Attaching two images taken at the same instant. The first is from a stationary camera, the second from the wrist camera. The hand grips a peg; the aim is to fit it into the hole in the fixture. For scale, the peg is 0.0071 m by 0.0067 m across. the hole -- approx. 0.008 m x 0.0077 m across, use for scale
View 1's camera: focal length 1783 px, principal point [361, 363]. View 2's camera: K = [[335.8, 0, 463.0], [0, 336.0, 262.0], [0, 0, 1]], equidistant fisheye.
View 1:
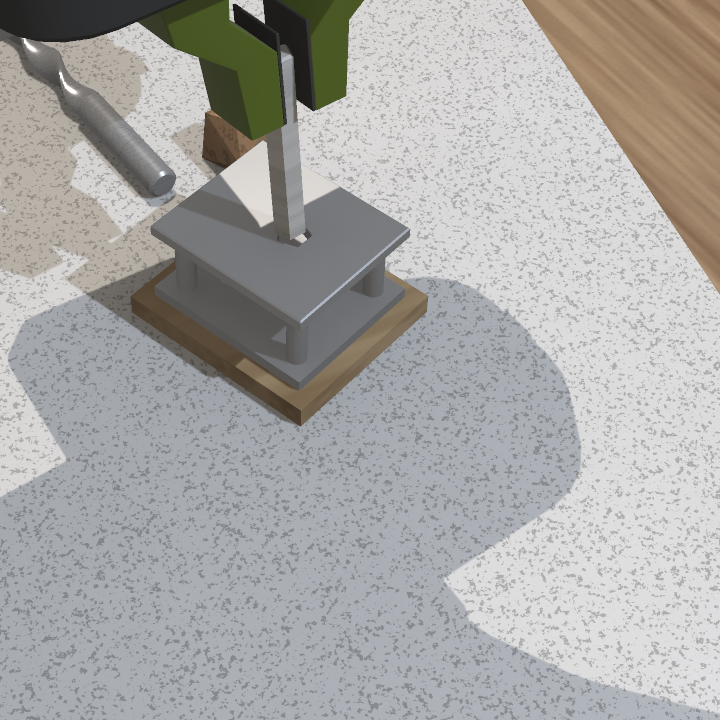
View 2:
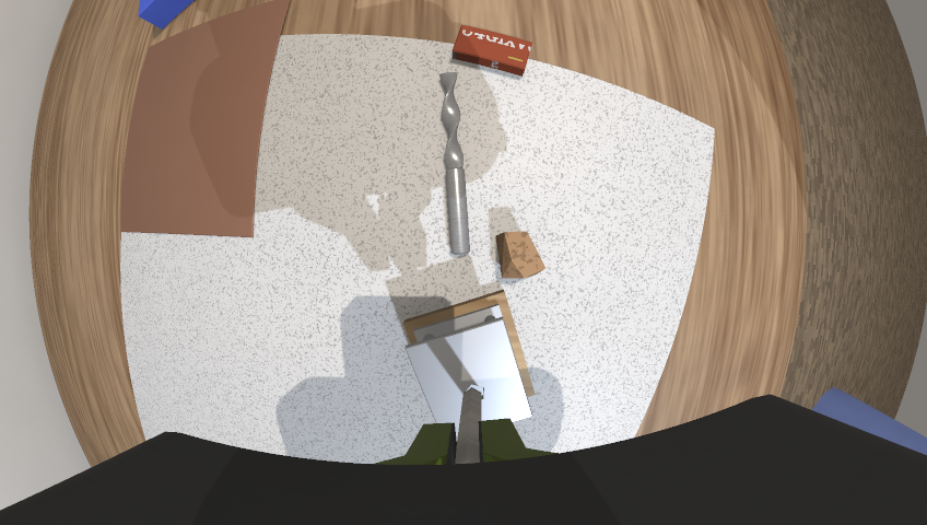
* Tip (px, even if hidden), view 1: [290, 230]
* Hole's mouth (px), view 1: [293, 233]
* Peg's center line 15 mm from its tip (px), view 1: [286, 180]
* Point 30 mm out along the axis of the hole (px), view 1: [295, 136]
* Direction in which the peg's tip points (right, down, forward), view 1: [0.03, 0.69, 0.72]
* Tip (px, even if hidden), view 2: [472, 395]
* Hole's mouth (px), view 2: [474, 393]
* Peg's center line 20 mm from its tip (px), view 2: [471, 419]
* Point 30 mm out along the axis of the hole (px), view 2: [475, 437]
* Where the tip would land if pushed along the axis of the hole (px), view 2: [472, 393]
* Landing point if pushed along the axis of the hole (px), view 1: [290, 235]
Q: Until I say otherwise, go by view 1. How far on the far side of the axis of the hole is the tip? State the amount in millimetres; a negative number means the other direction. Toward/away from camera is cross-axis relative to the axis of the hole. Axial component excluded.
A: -0.5
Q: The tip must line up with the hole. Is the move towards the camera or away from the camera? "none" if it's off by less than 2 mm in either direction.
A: none
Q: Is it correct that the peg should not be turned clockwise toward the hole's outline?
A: Yes
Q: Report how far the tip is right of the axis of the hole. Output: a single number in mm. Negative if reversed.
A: -0.7
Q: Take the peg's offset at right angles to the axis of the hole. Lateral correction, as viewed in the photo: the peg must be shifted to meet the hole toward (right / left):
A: Right
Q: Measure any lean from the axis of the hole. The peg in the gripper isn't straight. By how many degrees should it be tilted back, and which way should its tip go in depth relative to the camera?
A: 3°, tip away from the camera
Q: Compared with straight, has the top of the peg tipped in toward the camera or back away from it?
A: It has tipped 3 degrees back away from the camera.
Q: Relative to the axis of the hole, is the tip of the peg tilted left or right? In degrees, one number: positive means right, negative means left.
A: 4
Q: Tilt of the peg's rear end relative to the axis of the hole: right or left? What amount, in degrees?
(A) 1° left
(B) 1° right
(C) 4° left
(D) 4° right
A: C
